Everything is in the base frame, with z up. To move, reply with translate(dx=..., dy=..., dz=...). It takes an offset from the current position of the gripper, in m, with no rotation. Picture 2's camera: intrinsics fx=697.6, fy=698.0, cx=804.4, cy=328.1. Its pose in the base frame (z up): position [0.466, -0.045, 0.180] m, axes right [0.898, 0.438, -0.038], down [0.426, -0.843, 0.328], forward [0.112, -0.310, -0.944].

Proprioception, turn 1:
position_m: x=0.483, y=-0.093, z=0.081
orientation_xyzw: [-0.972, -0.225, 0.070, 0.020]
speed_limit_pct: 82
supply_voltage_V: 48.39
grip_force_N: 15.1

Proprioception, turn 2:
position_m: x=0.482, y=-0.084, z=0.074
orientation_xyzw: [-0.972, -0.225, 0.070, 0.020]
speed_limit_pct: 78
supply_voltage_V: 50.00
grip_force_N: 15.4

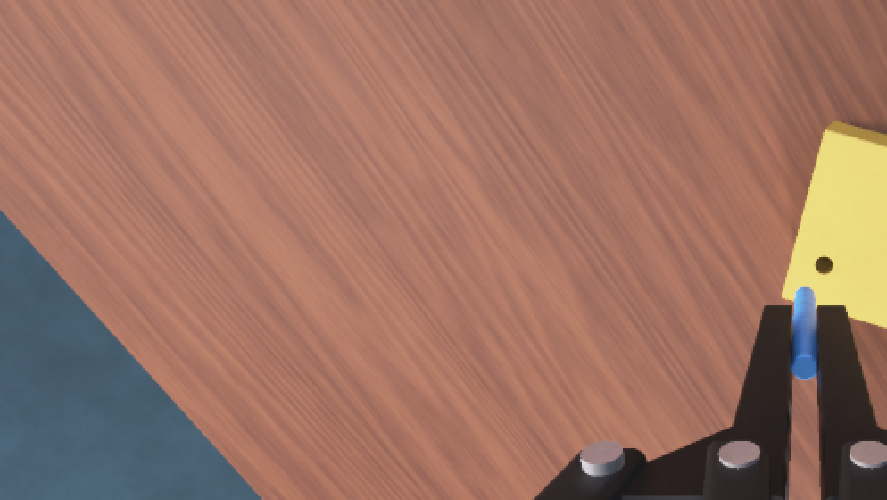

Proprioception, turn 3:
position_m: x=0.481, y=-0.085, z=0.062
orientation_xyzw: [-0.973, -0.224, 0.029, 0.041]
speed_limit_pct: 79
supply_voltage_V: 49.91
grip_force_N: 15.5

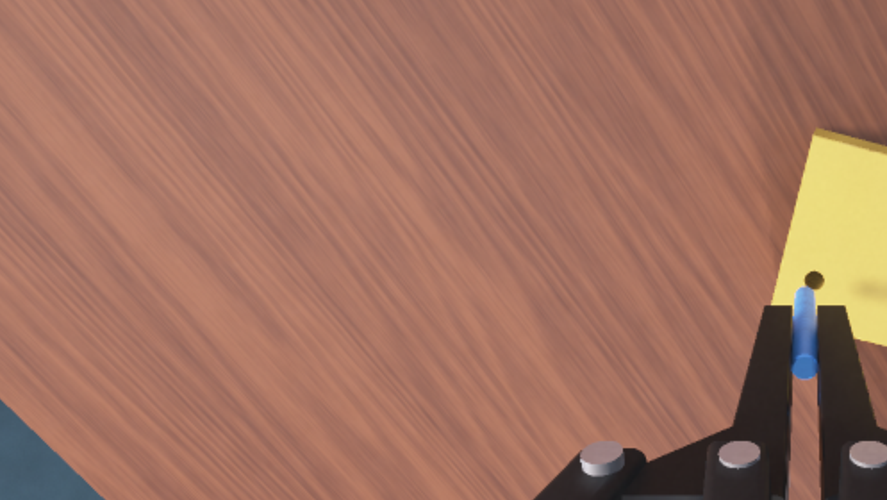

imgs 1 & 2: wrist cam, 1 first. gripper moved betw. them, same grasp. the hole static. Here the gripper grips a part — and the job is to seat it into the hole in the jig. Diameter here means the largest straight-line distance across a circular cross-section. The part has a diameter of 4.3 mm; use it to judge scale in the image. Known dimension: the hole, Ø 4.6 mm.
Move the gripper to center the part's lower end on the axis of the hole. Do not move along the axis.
translate(dx=0.001, dy=0.001, dz=0.000)

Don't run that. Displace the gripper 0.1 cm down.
translate(dx=0.000, dy=0.000, dz=-0.001)
